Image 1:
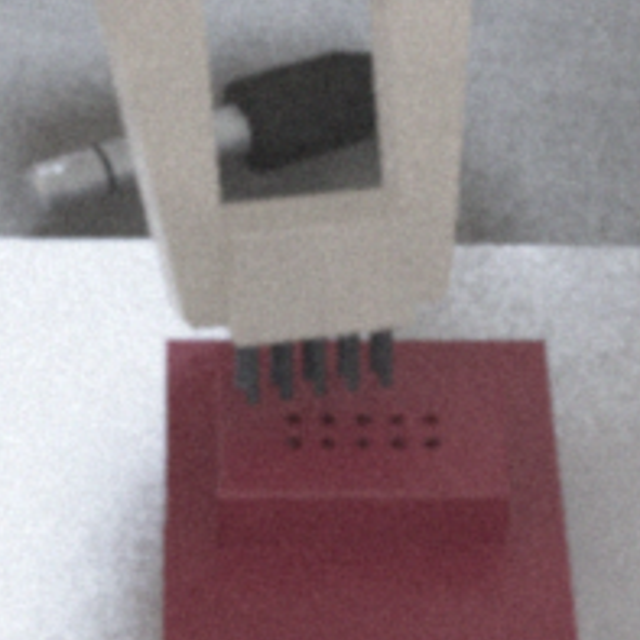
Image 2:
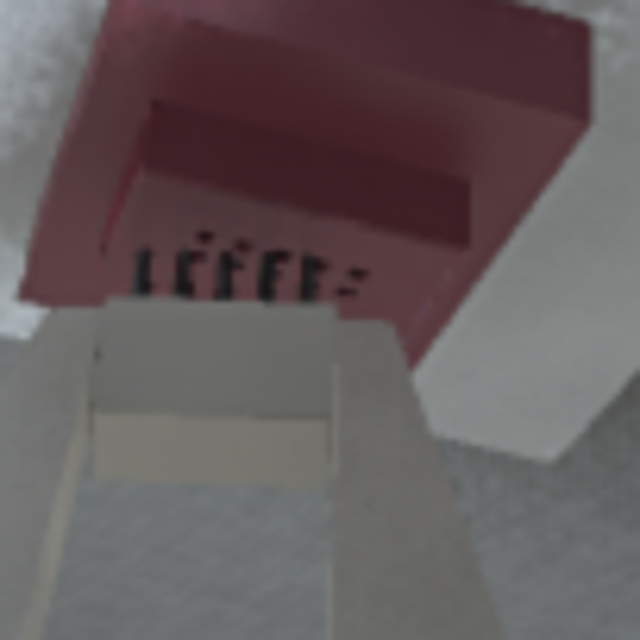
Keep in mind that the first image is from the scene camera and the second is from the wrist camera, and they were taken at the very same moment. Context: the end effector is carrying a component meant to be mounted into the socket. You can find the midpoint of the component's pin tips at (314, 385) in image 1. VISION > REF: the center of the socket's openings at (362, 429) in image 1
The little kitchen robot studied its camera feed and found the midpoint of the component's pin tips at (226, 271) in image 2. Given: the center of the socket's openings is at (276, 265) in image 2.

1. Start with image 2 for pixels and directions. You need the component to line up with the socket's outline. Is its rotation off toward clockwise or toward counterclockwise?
It's off toward counterclockwise.
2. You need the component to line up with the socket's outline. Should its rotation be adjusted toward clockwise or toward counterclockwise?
It should be adjusted toward clockwise.
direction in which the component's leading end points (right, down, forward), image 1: [-0.07, 0.86, 0.50]
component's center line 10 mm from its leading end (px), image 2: (218, 358)
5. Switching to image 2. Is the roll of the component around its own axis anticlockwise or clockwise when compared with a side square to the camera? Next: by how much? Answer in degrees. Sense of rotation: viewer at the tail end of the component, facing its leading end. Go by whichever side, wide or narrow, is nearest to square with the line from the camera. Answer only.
anticlockwise, 4°
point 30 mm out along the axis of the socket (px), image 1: (371, 205)
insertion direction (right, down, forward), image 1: [-0.12, 0.68, 0.72]
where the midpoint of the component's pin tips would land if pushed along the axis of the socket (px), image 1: (314, 410)
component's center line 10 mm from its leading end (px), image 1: (315, 297)
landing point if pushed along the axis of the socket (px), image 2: (231, 236)
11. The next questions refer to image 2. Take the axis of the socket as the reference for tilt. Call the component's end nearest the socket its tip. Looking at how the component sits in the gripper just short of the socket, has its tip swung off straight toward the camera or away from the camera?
Its tip has swung 16° away from the camera.
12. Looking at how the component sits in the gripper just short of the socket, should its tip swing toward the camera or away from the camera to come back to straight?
Its tip should swing 16° toward the camera.
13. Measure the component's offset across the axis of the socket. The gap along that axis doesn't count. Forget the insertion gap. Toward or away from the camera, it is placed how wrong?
Too much toward the camera
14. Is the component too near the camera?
Yes
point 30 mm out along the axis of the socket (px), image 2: (232, 607)
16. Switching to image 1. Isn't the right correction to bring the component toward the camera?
Yes
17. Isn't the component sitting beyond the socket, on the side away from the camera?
Yes
